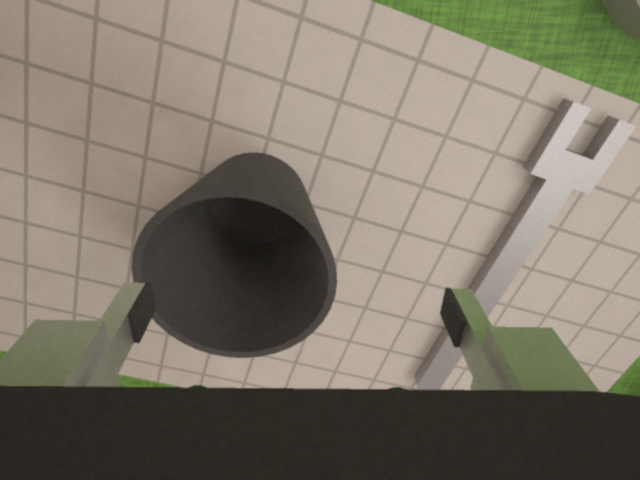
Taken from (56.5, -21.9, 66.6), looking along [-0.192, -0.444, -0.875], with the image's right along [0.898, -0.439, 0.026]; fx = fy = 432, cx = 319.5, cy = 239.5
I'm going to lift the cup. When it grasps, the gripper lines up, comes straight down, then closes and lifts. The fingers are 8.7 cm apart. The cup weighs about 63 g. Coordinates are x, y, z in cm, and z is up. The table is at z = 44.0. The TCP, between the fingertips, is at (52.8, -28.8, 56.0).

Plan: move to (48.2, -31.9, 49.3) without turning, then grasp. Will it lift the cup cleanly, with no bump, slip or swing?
Yes

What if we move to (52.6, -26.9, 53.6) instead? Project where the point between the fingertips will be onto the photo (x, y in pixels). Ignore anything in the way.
(269, 214)
